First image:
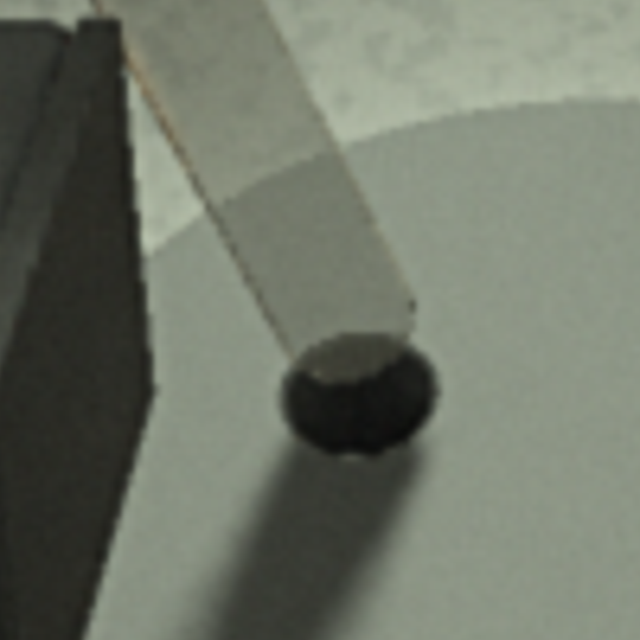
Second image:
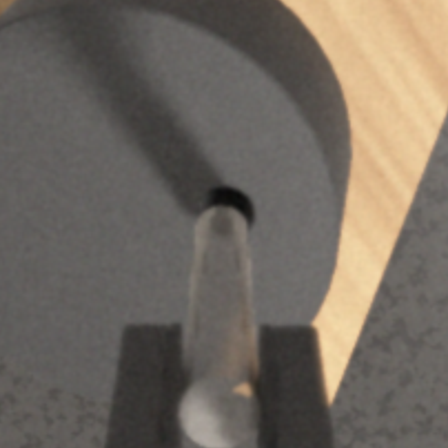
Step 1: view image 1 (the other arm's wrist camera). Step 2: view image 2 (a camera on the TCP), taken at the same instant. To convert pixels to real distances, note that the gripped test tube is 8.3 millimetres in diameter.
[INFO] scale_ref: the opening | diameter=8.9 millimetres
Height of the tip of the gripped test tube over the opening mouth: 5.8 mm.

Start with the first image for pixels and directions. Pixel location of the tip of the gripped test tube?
(353, 331)

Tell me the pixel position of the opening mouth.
(359, 394)

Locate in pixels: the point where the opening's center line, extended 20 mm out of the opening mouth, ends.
(330, 179)

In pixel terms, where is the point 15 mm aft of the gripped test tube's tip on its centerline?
(268, 170)

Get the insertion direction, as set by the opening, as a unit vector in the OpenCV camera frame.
[-0.01, 0.66, 0.76]

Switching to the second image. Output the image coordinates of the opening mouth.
(226, 212)

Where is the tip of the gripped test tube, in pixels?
(221, 230)

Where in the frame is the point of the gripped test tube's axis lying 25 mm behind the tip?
(221, 282)

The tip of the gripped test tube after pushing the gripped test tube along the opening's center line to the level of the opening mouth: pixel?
(227, 214)

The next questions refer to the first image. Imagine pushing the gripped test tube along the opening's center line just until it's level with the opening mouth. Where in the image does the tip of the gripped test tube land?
(361, 391)

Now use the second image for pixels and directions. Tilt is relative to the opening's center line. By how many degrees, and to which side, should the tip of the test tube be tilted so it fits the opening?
5° to the right

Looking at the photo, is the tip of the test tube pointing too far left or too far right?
It's pointing too far left.

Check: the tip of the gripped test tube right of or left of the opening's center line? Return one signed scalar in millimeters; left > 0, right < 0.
-0.2

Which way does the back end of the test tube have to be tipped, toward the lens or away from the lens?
Away from the lens

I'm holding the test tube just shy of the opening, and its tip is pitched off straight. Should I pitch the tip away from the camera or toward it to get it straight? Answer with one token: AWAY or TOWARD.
TOWARD
